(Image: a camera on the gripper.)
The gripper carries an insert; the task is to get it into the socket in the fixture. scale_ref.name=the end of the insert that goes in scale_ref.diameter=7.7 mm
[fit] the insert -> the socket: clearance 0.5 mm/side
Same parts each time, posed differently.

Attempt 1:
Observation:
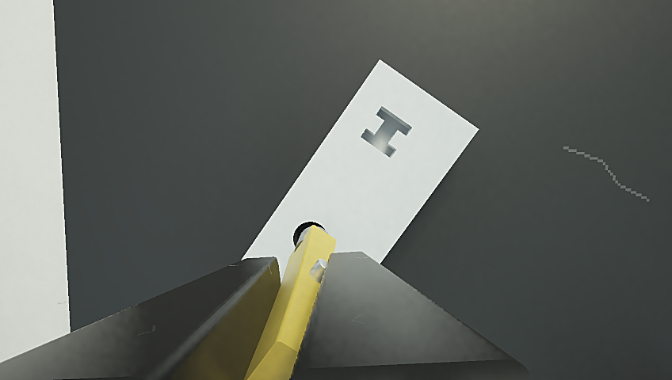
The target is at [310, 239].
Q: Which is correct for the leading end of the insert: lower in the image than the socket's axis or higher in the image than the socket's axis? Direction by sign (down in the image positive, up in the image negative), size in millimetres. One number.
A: -0.3
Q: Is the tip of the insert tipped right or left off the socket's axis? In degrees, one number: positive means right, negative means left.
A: -1.0
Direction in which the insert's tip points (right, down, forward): [0.04, -0.23, 0.97]
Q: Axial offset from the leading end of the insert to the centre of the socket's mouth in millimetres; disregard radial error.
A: Hard to tell when looking along the axis: roughly 0 to 8 mm. A look from the side would help.

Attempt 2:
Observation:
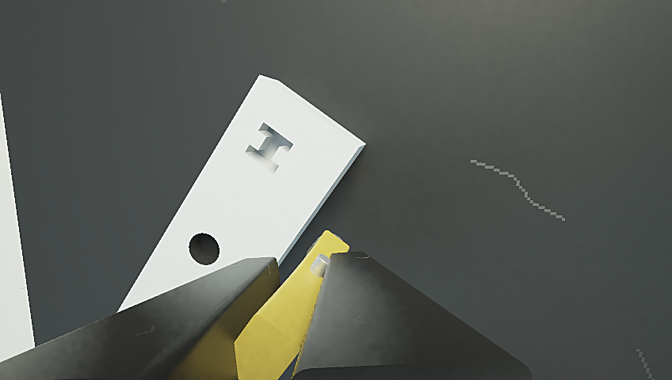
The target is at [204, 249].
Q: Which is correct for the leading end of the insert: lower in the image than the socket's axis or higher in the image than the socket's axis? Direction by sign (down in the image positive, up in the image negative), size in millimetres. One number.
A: -2.5
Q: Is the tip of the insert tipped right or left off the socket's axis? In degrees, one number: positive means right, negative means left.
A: -1.3
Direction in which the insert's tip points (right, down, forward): [0.17, -0.13, 0.98]
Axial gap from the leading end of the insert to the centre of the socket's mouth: 0.3 mm

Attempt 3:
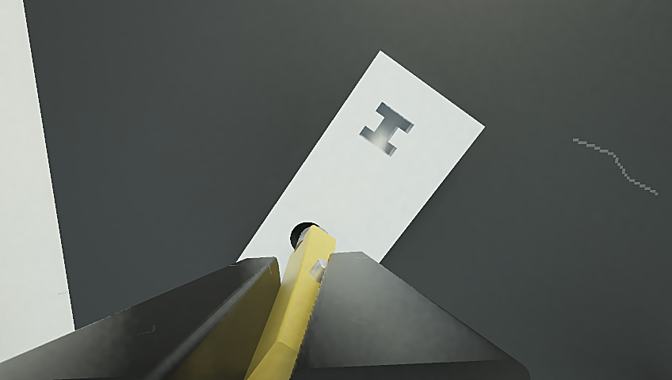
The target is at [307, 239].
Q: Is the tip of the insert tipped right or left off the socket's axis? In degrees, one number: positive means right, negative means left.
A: -1.4
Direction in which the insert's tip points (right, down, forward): [0.04, -0.23, 0.97]
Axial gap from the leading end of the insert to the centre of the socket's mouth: 0.6 mm
